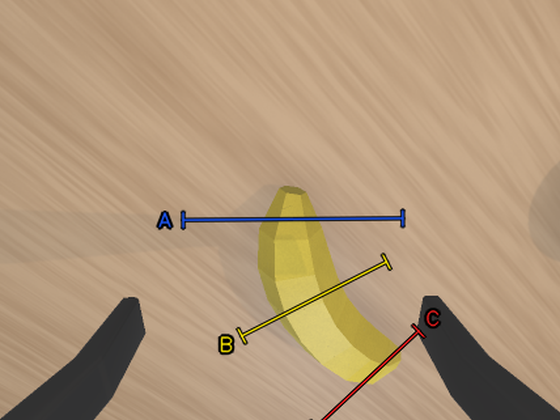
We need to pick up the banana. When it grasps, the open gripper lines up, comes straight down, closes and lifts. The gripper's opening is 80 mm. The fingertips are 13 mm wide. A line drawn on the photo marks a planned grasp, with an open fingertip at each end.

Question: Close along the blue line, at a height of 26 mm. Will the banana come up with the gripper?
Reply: No
